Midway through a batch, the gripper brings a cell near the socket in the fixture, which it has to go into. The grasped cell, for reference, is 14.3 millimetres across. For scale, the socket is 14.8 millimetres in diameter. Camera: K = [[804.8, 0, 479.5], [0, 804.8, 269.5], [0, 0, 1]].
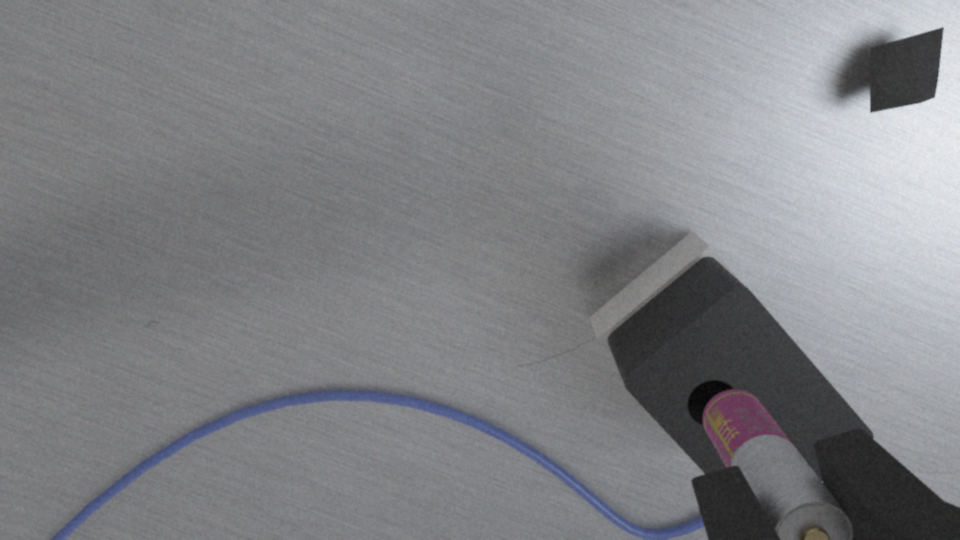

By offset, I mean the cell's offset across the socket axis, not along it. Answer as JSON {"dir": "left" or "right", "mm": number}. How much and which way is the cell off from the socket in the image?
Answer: {"dir": "left", "mm": 7}
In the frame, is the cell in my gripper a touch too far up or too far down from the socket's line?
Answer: up
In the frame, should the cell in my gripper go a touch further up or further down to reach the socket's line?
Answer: down
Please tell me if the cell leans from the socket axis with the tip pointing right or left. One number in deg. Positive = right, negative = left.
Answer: 0
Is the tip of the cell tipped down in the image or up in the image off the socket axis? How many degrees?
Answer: 0°
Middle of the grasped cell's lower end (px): x=732, y=416
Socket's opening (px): x=712, y=403
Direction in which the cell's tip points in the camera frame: [0.02, -0.25, 0.97]
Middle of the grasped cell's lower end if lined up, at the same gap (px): x=757, y=474
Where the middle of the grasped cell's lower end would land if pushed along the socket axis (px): x=691, y=354
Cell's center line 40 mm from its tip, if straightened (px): x=793, y=507
